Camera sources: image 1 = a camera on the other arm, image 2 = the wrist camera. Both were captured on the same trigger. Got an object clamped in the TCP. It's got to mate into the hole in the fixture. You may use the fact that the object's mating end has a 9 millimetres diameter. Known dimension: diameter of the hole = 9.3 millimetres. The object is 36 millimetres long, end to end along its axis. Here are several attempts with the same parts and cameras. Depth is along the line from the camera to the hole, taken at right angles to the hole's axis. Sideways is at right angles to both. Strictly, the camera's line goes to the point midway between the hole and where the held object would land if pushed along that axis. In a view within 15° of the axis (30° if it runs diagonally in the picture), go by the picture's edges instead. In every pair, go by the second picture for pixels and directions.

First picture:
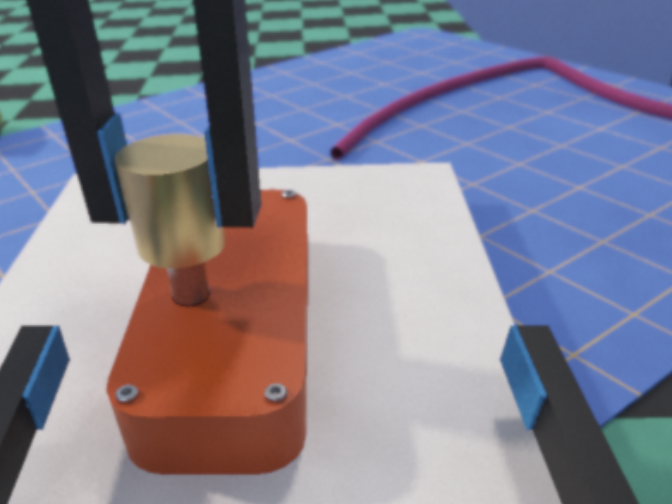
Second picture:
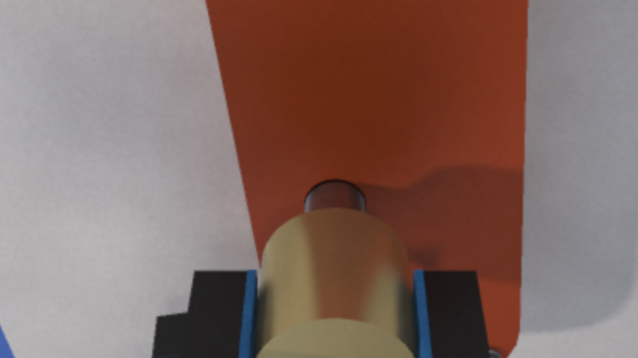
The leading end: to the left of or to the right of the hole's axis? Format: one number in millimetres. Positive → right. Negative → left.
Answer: 0.0
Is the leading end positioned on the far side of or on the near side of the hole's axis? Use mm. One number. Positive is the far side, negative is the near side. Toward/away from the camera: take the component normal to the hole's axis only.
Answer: 0.0
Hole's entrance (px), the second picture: (335, 204)
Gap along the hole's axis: 0.2 mm

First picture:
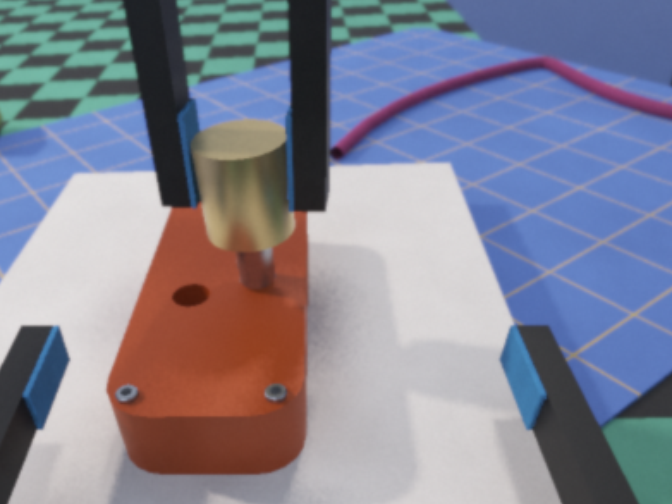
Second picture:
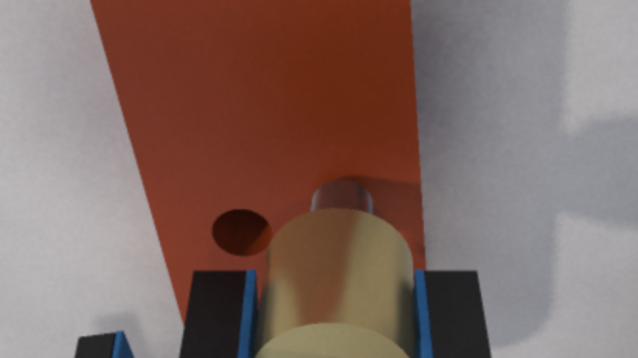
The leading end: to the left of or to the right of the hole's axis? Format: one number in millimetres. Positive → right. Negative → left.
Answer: 14.7
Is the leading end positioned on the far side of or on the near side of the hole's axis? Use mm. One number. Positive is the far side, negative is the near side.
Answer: -8.0
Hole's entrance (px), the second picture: (242, 233)
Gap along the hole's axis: 1.0 mm

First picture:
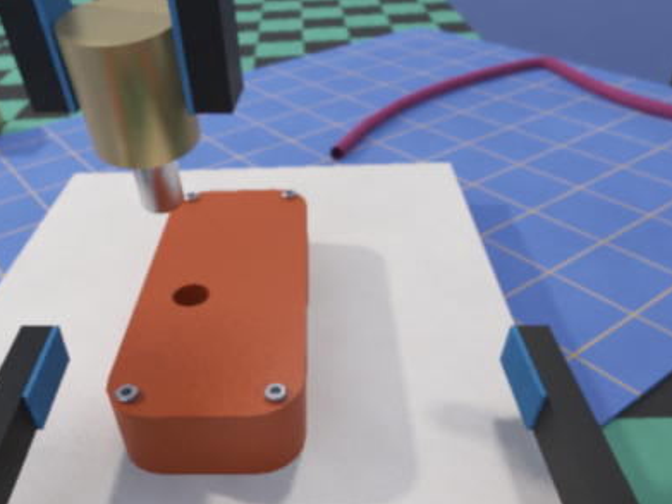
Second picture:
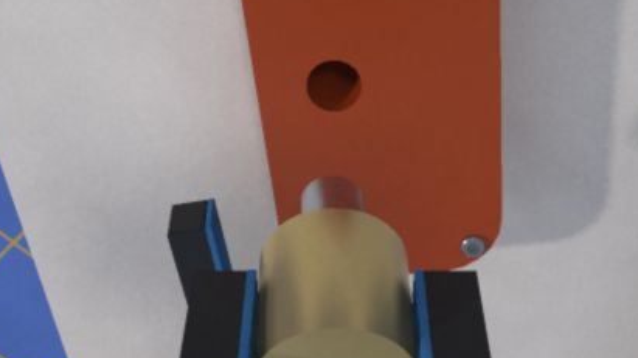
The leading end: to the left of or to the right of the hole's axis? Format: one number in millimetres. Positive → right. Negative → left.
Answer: -0.2
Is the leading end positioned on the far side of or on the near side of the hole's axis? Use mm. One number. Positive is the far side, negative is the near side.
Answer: 5.3
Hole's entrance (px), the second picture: (334, 86)
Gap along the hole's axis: 27.7 mm

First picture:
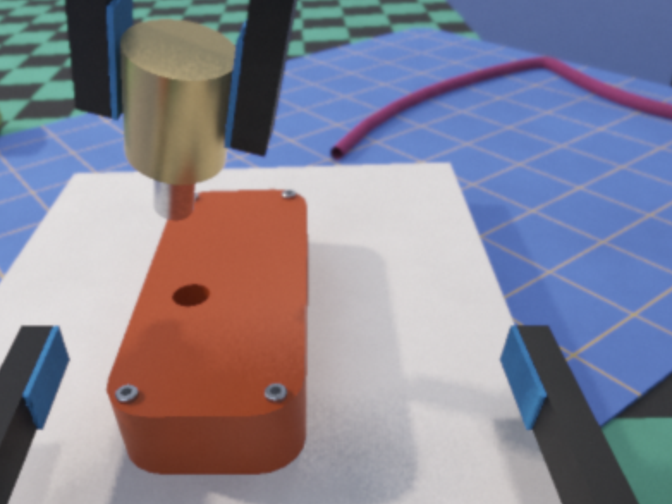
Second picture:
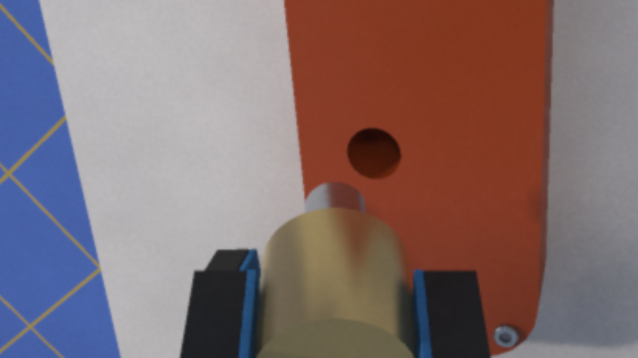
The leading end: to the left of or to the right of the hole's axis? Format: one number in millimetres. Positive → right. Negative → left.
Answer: -1.2
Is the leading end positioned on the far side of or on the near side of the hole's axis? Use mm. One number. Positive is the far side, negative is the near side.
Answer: -0.7
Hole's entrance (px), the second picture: (373, 153)
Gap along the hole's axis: 22.9 mm
